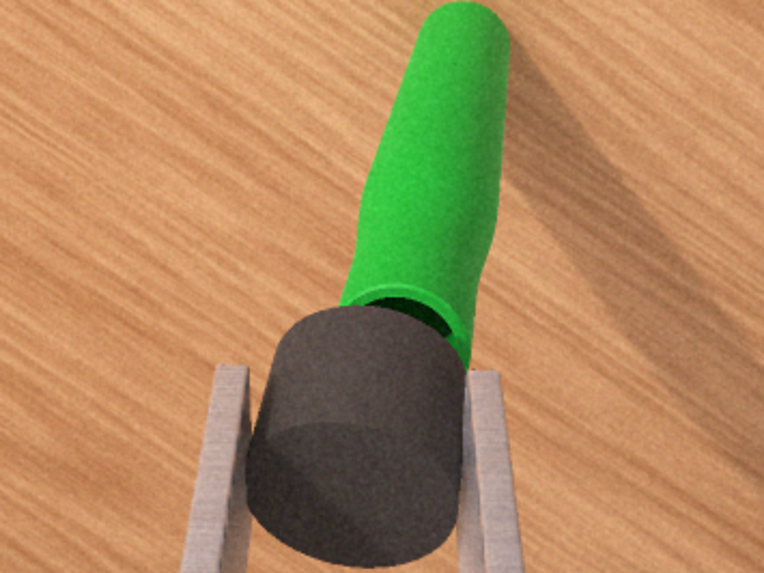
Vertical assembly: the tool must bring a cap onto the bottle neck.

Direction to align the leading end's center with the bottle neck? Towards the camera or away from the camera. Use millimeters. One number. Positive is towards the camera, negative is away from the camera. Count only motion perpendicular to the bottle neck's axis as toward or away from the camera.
0.7

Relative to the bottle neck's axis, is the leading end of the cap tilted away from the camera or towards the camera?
towards

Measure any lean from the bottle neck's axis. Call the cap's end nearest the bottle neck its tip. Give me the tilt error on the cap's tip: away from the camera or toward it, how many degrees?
Toward the camera, 15°
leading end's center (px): (370, 376)
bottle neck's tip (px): (398, 350)
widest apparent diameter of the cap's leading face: 196 px
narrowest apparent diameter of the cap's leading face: 136 px
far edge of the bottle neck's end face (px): (384, 411)
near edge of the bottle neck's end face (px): (413, 287)
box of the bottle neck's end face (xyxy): [328, 284, 470, 414]
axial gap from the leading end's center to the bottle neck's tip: 5.4 mm
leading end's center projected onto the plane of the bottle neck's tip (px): (376, 350)
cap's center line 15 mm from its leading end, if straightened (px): (349, 460)
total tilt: 15°
